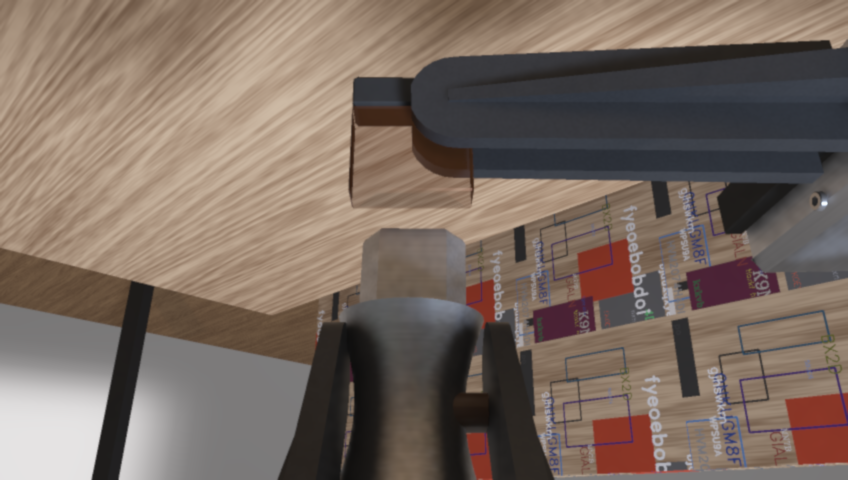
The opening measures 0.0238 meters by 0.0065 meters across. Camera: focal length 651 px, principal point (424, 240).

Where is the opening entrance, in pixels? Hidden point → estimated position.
(411, 199)
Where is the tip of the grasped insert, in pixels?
(413, 234)
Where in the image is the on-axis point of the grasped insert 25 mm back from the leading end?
(410, 343)
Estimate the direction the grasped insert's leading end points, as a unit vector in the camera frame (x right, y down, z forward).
[0.01, -0.90, 0.43]
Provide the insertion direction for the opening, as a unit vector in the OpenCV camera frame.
[0.00, -0.92, 0.40]
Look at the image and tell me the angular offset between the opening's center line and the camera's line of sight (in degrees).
63
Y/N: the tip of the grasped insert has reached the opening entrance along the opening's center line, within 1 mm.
no
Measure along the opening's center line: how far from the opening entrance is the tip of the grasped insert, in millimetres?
6 mm
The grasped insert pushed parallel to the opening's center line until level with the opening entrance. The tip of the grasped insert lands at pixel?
(413, 211)
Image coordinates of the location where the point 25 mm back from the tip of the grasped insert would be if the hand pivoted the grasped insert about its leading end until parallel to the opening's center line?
(413, 344)
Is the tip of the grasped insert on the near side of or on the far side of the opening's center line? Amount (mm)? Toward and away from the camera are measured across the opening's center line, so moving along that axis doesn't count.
6 mm to the far side
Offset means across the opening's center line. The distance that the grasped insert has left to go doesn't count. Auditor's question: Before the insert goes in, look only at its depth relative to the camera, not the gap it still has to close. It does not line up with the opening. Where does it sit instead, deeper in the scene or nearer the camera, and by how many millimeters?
Deeper in the scene, 6 mm
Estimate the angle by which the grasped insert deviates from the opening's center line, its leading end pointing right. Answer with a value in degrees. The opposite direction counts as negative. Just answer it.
+1
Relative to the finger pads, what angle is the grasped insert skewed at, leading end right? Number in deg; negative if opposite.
+1
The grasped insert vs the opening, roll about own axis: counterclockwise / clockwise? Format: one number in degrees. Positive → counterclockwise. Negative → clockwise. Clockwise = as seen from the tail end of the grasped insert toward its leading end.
+2
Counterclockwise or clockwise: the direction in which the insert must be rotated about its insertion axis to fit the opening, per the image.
clockwise
